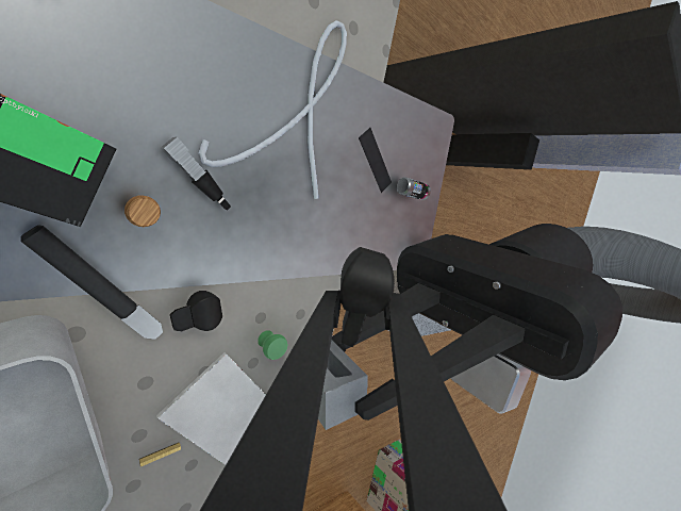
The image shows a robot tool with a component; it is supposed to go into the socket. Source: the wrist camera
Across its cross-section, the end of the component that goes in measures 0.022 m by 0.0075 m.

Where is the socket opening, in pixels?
(332, 363)

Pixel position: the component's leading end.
(347, 338)

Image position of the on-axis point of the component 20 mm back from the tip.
(359, 299)

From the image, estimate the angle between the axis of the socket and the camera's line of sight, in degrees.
52

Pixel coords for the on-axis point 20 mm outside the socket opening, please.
(332, 327)

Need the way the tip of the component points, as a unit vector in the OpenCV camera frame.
[-0.28, 0.95, 0.14]

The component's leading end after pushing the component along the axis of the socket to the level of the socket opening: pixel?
(346, 358)

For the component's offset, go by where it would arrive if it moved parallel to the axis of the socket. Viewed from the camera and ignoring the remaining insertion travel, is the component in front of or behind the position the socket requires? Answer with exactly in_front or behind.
behind

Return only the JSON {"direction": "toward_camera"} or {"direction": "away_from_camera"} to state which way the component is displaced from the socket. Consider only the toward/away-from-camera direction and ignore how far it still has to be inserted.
{"direction": "away_from_camera"}

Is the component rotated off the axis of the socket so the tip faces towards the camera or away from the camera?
towards

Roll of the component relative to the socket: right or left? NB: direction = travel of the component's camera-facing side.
left

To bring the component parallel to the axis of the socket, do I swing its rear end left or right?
left
